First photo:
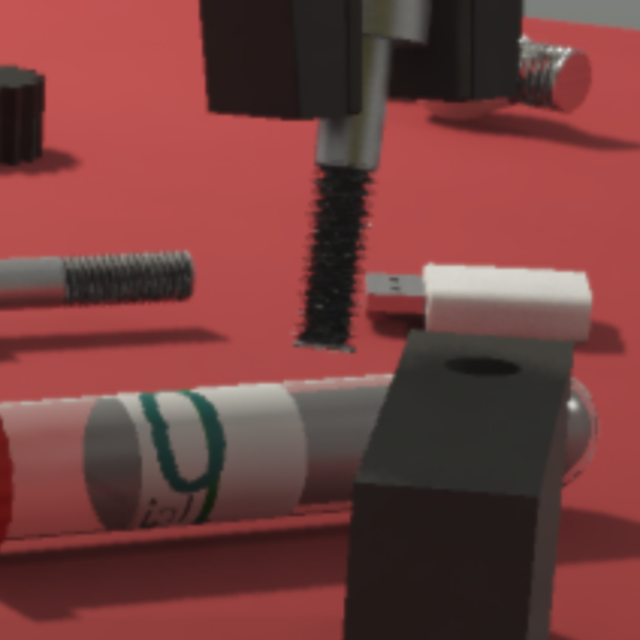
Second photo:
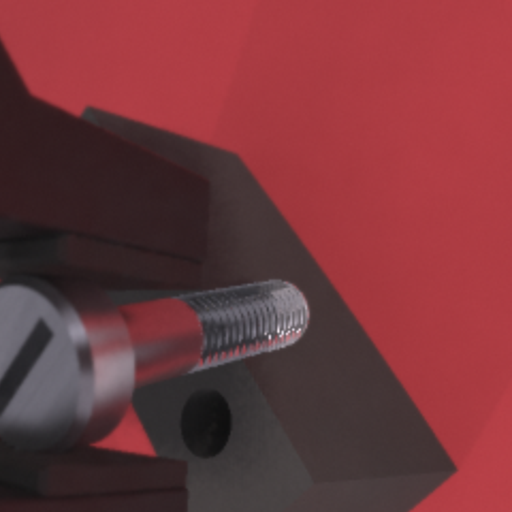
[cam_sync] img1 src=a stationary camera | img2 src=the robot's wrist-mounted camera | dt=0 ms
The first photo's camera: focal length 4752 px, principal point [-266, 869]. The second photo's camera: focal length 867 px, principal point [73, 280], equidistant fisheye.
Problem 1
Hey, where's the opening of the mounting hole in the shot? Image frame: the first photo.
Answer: [482, 366]
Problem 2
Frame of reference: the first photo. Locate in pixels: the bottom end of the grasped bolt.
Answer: [323, 349]
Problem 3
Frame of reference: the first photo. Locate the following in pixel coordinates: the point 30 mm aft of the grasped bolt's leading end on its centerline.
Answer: [354, 91]
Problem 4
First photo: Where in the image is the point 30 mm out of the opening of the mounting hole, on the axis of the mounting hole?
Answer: [503, 110]
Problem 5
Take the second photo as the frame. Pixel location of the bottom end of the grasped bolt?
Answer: [281, 313]
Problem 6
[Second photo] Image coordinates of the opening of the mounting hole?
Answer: [205, 423]
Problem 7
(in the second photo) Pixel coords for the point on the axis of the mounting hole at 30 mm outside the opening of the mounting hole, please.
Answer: [7, 416]
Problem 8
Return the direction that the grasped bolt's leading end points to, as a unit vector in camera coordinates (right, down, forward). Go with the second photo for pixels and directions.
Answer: [0.69, -0.08, 0.72]
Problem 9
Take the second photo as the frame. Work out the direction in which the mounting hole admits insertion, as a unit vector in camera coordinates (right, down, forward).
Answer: [0.79, 0.13, 0.60]
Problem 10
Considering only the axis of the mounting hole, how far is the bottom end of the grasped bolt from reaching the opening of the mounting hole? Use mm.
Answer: 1 mm
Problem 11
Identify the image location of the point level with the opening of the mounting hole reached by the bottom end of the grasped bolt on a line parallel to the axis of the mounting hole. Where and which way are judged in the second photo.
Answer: [287, 313]
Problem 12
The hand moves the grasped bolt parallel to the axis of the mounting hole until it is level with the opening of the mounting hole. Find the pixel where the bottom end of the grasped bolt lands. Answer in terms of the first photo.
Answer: [322, 358]
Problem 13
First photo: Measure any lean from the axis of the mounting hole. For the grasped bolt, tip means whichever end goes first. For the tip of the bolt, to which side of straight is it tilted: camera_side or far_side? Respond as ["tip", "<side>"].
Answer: ["tip", "camera_side"]
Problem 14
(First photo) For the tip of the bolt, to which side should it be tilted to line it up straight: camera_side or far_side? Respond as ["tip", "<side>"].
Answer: ["tip", "far_side"]
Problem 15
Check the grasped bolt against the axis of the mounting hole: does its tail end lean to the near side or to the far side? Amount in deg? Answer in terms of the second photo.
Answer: Near side, 9 degrees
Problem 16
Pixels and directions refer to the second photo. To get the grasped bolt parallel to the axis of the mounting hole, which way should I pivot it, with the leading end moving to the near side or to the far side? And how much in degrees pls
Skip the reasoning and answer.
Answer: Near side, 9 degrees
